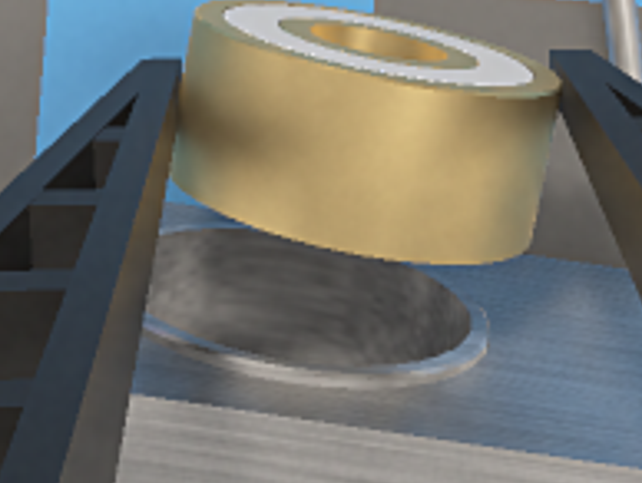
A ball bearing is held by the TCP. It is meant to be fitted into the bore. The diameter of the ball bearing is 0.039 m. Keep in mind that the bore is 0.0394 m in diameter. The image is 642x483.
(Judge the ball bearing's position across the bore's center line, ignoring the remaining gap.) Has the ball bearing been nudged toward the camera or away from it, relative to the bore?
Toward it
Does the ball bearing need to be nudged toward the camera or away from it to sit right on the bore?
Away from it
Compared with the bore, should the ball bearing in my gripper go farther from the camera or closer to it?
It should go farther from the camera.
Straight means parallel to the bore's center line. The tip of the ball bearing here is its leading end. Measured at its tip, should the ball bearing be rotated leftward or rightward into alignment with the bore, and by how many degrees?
Rightward, 2°
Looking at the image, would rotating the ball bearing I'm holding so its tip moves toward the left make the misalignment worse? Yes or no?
Yes
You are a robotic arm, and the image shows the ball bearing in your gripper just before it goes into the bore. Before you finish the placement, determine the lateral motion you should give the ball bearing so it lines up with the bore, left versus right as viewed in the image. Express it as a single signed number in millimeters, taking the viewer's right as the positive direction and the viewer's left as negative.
-4.2 mm
